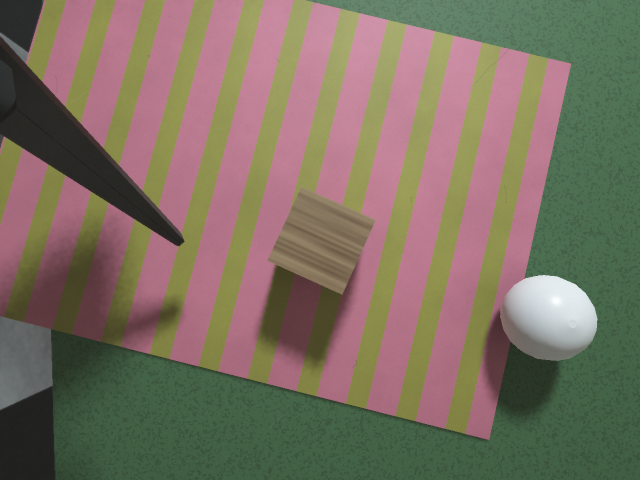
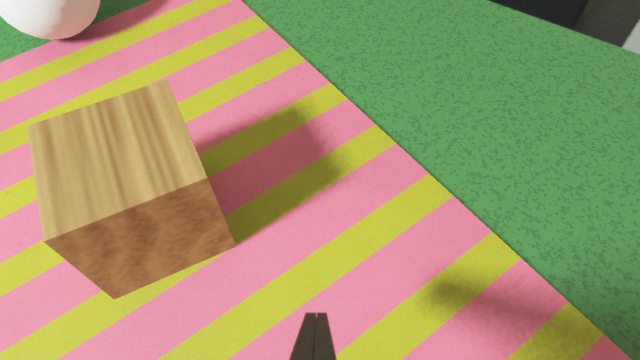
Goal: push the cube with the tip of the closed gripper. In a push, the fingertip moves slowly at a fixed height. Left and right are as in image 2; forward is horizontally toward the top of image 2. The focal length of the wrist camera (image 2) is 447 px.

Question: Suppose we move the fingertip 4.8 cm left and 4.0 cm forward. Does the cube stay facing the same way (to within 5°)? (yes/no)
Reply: yes
